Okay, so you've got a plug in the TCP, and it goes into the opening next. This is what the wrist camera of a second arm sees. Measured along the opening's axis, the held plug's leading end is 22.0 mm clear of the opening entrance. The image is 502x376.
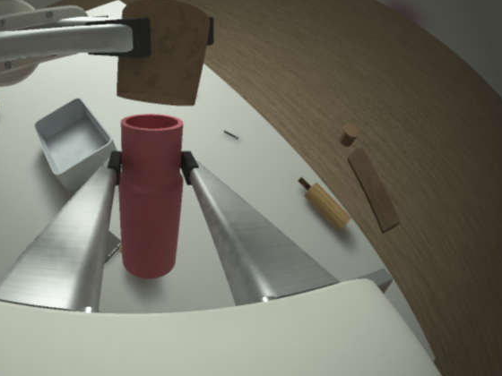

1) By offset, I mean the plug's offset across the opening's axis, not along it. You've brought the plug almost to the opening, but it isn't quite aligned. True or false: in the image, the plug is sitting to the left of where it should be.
False

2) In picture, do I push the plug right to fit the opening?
No

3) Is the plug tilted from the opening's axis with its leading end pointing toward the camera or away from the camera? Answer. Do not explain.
Toward

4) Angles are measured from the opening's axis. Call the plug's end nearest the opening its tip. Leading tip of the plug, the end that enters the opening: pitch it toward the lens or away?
Away

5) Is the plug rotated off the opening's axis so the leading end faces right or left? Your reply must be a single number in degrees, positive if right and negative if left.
-6

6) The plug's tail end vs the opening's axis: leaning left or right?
Right

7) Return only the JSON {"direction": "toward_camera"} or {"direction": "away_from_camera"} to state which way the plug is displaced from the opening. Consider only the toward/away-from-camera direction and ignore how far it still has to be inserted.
{"direction": "toward_camera"}

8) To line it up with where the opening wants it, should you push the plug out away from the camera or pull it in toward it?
Push out
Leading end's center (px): (155, 100)
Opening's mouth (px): (152, 121)
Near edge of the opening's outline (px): (151, 128)
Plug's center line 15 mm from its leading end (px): (160, 57)
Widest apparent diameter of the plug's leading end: 79 px
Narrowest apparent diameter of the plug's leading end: 8 px
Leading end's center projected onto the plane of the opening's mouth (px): (154, 160)
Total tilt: 18°
